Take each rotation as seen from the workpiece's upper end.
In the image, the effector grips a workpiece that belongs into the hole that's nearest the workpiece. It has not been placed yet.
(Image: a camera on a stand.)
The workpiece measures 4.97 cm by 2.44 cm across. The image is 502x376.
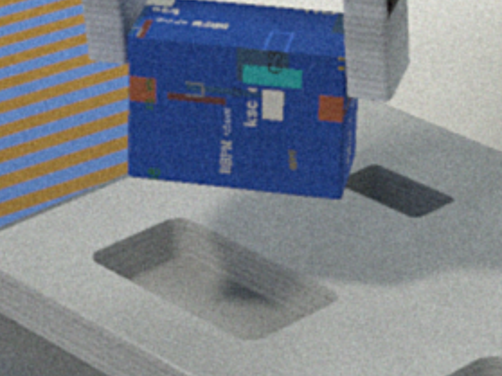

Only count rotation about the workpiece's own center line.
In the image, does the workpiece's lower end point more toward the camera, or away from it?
Away

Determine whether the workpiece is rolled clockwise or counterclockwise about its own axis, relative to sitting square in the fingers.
Counterclockwise
